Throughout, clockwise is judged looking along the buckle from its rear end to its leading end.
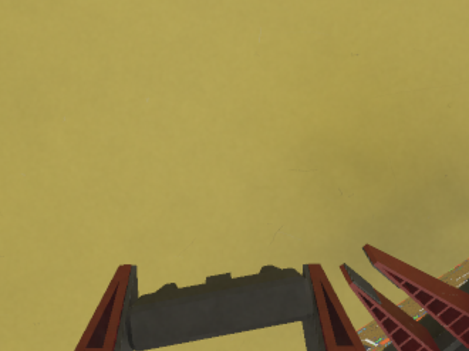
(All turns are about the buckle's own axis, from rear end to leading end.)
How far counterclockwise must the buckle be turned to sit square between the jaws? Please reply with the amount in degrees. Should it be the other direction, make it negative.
-9

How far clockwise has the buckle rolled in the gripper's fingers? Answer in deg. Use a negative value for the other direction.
-9
